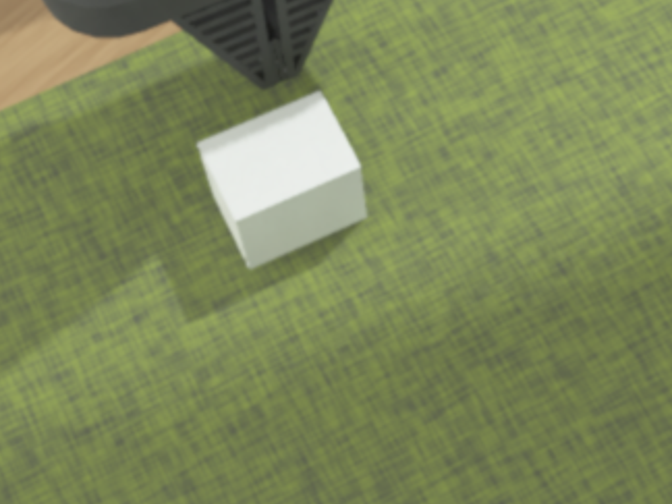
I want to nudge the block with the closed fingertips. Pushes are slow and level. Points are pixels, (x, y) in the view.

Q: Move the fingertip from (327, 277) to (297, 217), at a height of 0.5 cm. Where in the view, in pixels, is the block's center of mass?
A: (284, 181)

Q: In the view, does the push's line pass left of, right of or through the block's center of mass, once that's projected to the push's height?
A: Through it

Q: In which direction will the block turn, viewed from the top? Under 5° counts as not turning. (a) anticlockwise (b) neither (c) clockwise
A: b
